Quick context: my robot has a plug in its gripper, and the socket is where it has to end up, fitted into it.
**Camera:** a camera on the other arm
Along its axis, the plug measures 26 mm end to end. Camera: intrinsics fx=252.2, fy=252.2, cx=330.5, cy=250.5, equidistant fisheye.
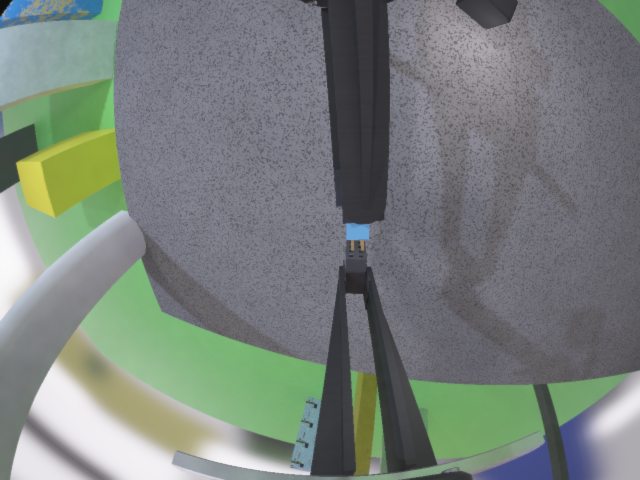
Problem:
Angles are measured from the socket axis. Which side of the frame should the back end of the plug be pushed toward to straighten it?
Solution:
Right

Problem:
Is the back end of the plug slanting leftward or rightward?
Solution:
It slants leftward.

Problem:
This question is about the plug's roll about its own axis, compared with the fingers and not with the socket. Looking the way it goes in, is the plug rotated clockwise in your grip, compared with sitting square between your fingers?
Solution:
Yes

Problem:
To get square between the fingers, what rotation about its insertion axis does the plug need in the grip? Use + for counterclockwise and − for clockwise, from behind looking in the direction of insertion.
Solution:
9°
